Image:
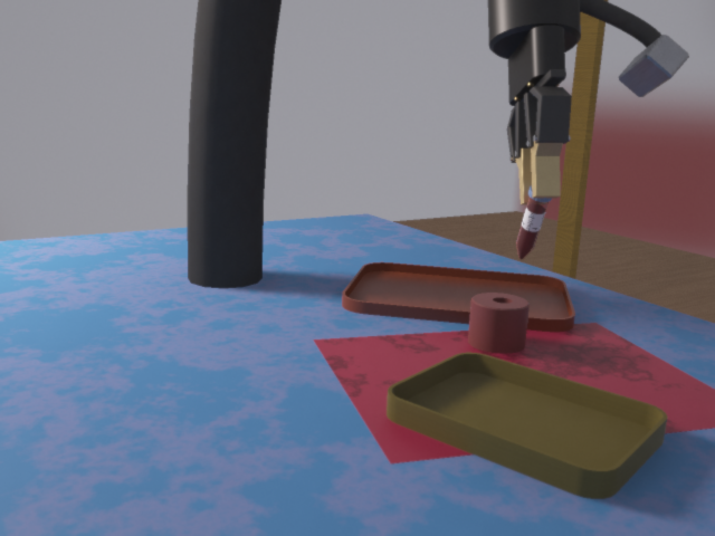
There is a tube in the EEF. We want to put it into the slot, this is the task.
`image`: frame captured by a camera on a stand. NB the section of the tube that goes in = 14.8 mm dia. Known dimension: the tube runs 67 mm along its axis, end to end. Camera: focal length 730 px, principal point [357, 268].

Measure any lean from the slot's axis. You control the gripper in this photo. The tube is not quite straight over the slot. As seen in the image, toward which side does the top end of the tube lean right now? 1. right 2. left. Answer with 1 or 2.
1
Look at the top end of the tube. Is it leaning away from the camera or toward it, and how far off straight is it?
Toward the camera, 23 degrees
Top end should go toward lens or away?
away
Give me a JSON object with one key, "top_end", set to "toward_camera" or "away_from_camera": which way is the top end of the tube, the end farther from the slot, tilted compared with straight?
{"top_end": "toward_camera"}
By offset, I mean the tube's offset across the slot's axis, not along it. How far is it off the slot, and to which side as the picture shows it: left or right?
11.9 mm to the right
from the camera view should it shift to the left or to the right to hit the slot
to the left
